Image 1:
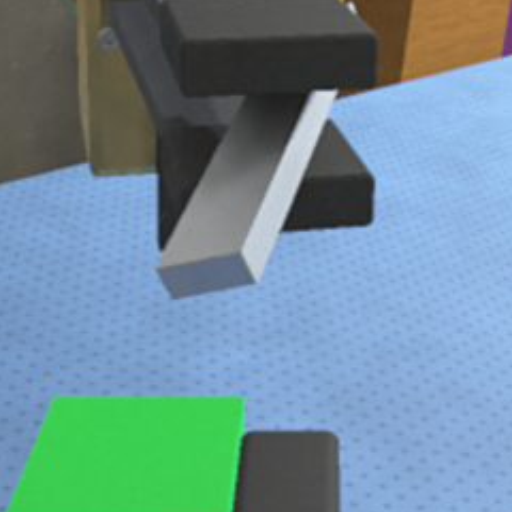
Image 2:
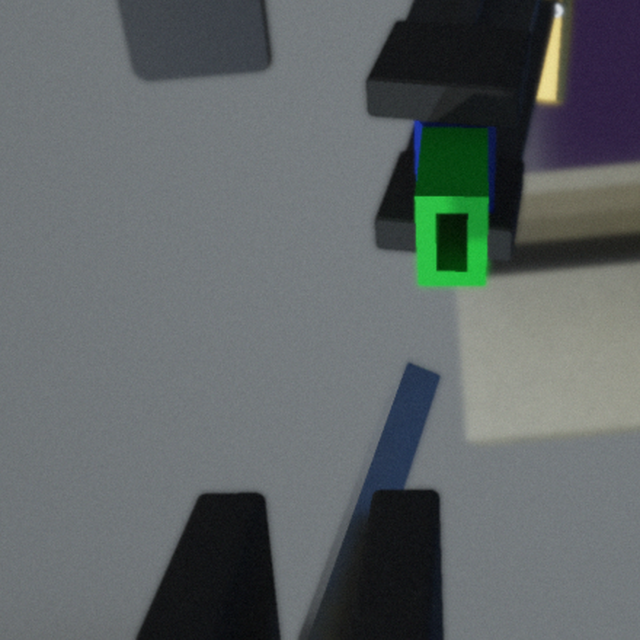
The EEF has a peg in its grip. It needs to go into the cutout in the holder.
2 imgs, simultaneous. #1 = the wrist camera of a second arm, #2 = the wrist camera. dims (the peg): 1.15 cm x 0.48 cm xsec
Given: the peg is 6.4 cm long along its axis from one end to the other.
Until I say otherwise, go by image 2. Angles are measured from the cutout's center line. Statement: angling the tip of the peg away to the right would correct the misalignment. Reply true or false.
false
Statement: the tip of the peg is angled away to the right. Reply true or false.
true
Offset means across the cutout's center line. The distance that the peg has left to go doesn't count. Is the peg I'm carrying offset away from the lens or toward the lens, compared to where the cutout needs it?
It's offset away from the lens.
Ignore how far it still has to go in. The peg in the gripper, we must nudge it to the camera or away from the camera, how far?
To the camera, 3 mm.
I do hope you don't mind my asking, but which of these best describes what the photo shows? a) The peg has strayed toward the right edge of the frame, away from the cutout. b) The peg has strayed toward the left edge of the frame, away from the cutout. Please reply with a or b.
b
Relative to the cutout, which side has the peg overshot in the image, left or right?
Left
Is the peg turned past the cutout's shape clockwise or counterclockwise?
clockwise
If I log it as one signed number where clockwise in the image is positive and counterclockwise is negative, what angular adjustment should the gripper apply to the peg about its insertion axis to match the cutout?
-20°
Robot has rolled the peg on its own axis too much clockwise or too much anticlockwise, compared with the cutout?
clockwise
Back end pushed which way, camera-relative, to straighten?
Toward the camera.
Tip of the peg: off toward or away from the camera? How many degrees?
Toward, 13°
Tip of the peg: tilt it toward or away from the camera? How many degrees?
Away, 13°
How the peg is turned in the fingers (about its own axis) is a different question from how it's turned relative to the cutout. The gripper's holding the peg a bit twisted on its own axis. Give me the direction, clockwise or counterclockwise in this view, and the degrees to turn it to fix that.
Counterclockwise, 20°
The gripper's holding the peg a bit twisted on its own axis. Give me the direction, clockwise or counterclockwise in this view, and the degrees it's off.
Clockwise, 20°
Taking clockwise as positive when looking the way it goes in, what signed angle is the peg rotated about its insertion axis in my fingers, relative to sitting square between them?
20°
